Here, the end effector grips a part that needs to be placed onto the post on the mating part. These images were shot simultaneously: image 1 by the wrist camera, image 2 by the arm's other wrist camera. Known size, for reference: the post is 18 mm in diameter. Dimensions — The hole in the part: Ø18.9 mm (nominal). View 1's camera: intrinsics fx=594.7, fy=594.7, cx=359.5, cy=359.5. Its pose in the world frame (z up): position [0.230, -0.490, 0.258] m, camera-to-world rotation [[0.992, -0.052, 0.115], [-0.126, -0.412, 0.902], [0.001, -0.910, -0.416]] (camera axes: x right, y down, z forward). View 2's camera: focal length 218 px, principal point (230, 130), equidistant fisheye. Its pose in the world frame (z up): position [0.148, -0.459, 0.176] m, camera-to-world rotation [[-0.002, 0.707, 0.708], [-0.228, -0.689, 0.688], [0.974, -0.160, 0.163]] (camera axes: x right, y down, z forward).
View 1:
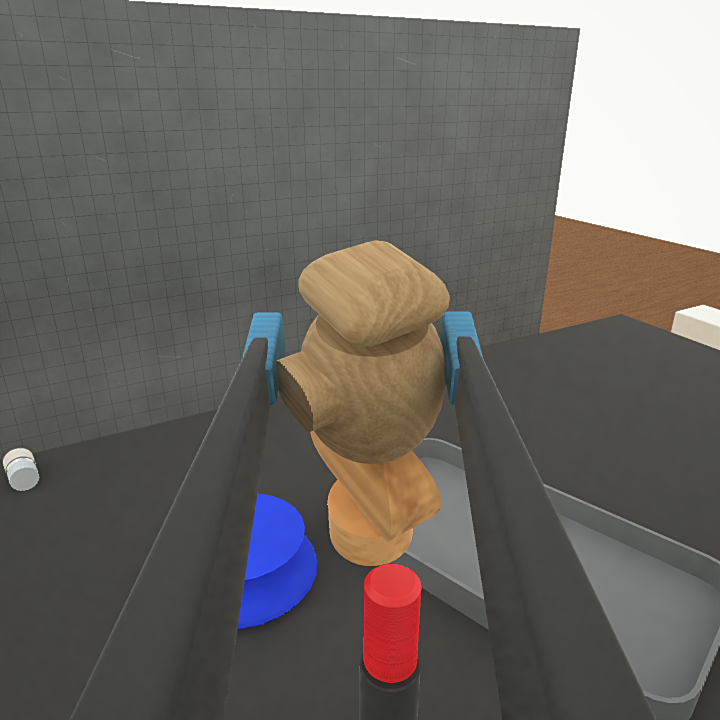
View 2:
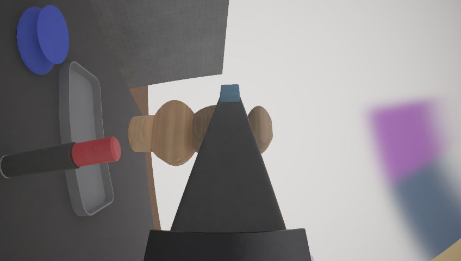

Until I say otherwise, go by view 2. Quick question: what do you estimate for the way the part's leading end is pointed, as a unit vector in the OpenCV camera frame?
[-1.00, 0.03, 0.02]
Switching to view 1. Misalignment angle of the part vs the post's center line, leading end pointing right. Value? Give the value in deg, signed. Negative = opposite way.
0
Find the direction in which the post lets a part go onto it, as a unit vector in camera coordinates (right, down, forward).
[0.00, 0.91, 0.42]
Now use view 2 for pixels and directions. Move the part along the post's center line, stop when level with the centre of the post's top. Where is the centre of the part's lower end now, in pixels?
(115, 137)
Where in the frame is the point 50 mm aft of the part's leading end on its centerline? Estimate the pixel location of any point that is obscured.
(205, 132)
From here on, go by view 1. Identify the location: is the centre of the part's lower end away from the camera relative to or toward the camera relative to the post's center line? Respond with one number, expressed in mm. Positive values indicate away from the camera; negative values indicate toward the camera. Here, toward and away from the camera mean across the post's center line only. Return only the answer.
4
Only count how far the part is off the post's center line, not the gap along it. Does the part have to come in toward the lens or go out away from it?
in
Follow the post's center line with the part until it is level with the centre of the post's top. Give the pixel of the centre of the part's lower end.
(370, 570)
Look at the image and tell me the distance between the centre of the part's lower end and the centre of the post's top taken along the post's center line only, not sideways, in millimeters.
16 mm
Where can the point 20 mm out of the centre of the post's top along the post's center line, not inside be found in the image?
(394, 529)
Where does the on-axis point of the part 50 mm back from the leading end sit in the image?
(371, 409)
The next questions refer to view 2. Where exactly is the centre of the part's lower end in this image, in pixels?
(136, 134)
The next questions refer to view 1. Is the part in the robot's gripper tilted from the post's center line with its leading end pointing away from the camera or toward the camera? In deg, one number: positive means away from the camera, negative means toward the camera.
13
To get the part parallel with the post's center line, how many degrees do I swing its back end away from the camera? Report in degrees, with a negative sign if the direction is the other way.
13
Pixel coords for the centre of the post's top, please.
(392, 580)
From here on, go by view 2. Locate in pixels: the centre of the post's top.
(117, 148)
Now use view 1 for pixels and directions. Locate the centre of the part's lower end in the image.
(371, 529)
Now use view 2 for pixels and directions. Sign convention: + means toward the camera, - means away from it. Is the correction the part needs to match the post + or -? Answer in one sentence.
The correction is -.
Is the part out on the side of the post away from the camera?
No
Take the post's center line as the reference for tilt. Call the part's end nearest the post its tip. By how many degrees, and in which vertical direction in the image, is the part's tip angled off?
8° up
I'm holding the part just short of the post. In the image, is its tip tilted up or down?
Up
